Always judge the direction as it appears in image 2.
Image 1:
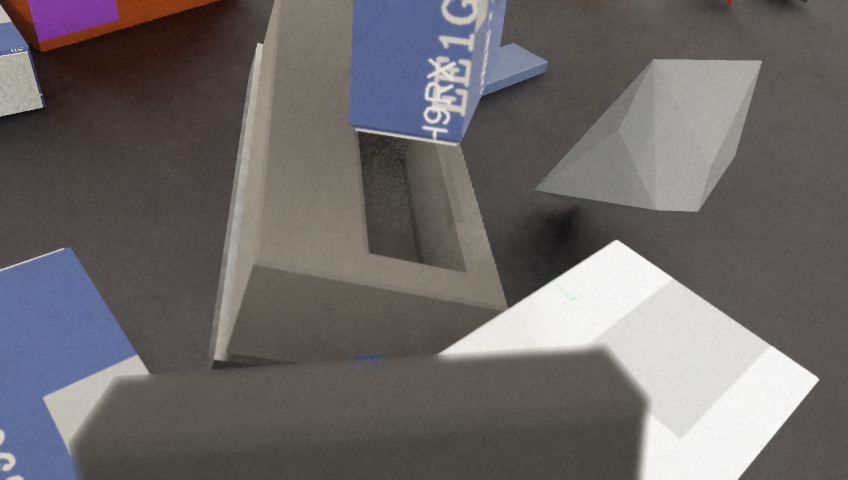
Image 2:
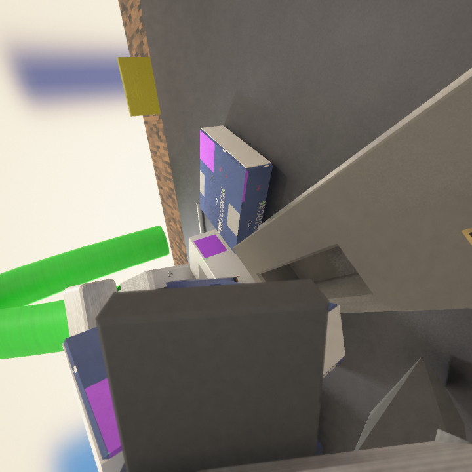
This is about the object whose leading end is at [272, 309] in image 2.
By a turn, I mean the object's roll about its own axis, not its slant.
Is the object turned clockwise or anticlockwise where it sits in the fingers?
anticlockwise

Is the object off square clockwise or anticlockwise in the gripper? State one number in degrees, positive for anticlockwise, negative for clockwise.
+12
